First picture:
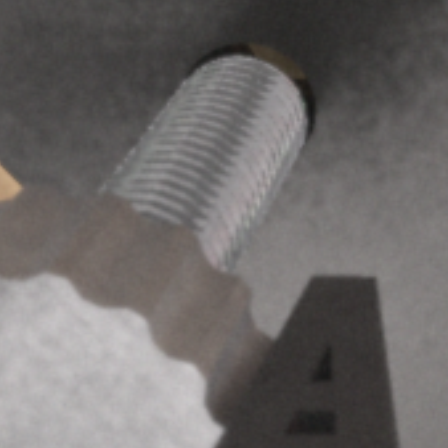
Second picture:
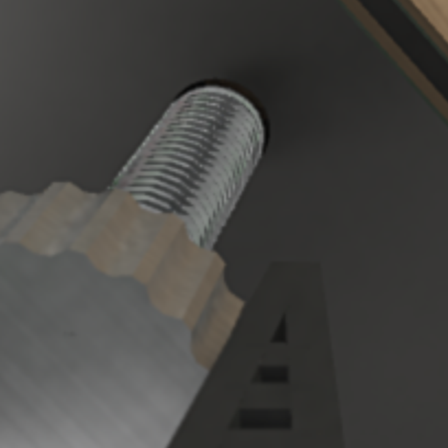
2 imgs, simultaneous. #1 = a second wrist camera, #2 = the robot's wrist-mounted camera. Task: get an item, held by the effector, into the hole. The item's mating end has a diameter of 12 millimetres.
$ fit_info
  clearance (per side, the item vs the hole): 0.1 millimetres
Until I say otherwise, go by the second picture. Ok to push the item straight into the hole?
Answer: Yes. It's lined up and straight, so guide it straight in.
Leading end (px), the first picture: (243, 115)
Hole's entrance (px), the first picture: (248, 107)
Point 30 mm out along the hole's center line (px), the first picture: (157, 248)
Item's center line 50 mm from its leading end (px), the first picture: (62, 392)
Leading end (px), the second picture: (215, 132)
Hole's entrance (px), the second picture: (218, 127)
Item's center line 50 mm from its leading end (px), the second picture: (80, 341)
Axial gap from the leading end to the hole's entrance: 2 mm
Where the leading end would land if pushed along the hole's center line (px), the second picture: (218, 127)
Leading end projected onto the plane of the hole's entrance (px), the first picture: (247, 108)

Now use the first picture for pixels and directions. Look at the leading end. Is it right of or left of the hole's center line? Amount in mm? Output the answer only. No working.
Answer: 0 mm
